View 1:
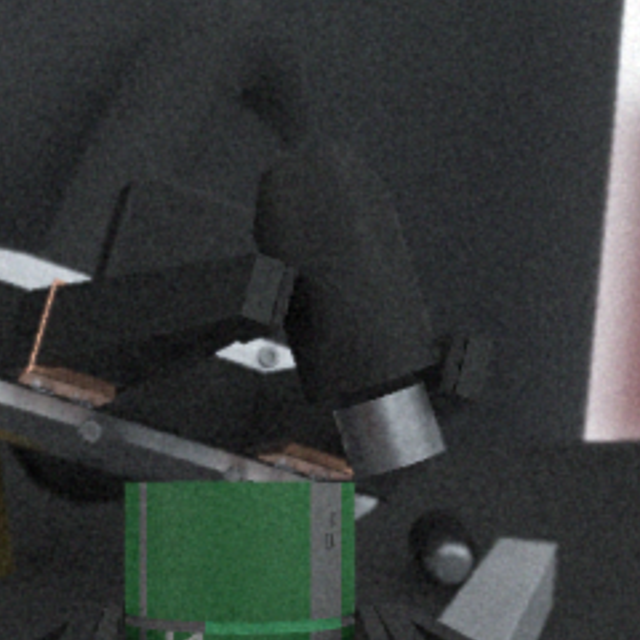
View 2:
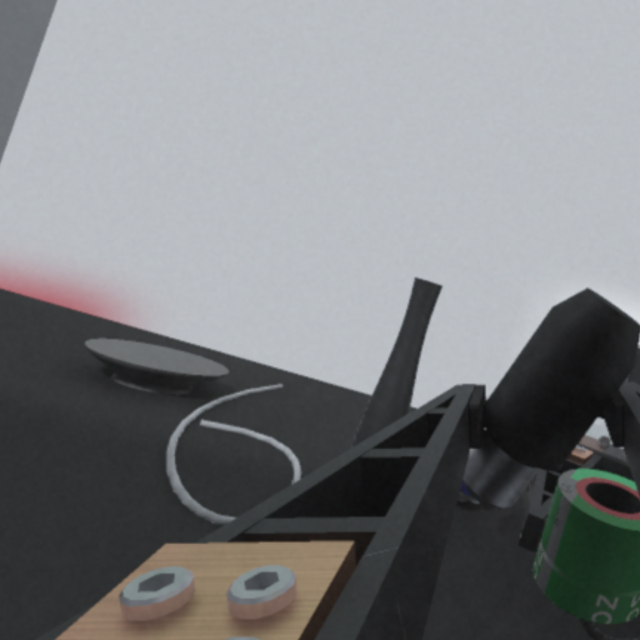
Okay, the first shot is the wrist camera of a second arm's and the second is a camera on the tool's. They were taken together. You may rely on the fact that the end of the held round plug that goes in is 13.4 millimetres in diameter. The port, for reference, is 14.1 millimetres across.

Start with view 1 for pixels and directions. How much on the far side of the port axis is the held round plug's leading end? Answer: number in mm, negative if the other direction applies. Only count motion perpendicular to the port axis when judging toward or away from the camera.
27.8
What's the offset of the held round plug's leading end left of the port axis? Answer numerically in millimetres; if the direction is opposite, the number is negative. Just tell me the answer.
-21.2
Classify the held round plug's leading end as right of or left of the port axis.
right
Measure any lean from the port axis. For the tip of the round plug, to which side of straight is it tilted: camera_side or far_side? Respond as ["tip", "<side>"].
["tip", "far_side"]
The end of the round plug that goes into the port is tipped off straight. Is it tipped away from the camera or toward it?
away
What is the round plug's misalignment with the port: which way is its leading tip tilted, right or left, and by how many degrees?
Right, 18 degrees
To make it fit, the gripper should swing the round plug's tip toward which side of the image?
Left
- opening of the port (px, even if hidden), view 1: [239, 483]
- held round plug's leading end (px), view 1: [402, 475]
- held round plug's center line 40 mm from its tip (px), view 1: [317, 205]
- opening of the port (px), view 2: [614, 497]
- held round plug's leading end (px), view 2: [482, 491]
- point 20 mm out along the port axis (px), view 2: [638, 418]
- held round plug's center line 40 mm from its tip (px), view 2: [595, 332]
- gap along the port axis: 1.7 mm
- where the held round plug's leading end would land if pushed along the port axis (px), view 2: [480, 498]
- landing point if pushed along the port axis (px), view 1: [402, 487]
